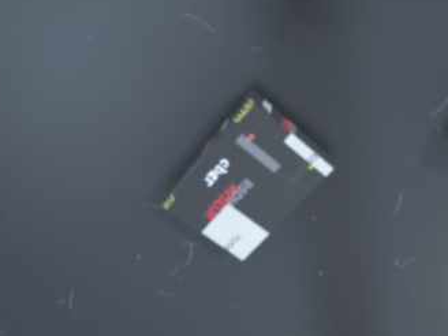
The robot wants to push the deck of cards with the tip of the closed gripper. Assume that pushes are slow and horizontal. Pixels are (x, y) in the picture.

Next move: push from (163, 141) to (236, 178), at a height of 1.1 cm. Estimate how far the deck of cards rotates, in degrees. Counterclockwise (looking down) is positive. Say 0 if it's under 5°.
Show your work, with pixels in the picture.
In the picture, it goes mostly right.
The center of mass is at (246, 181).
The push's line passes through the center of mass.
Pushing right, through the center of mass, slides it with almost no turn.
Answer: 0
